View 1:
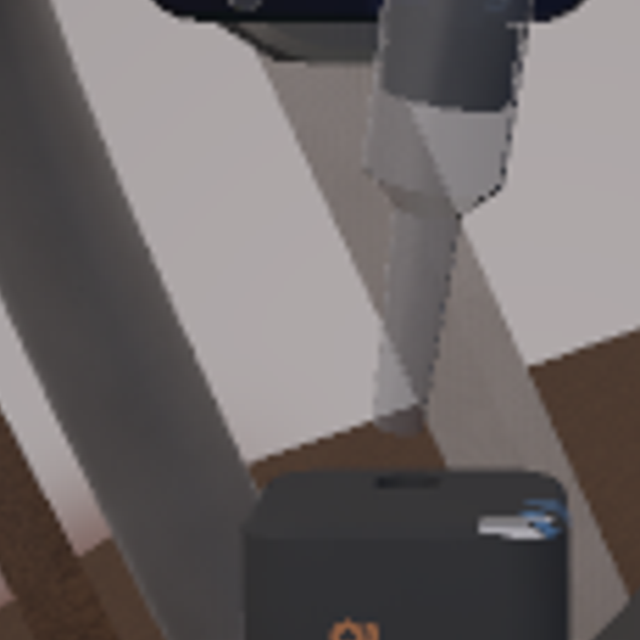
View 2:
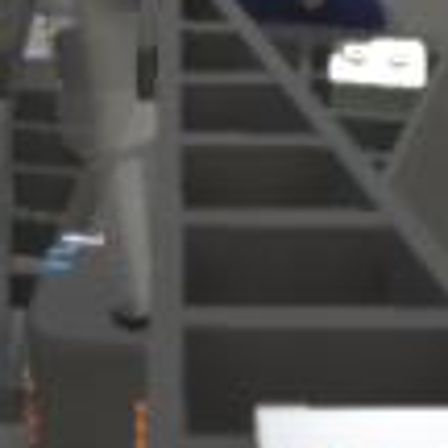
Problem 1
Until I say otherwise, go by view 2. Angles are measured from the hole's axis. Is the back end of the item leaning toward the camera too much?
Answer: No

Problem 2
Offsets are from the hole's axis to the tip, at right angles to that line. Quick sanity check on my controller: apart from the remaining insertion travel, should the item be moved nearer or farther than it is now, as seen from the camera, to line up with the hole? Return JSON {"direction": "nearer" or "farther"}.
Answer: {"direction": "farther"}

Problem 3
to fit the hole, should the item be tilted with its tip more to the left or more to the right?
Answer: left
